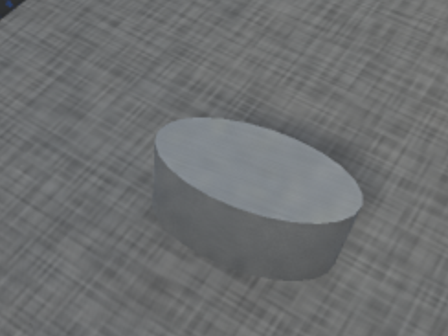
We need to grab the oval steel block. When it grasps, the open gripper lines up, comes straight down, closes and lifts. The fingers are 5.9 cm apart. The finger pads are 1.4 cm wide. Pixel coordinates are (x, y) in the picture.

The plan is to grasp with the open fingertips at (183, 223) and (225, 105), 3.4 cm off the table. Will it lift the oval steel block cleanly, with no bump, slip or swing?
Yes
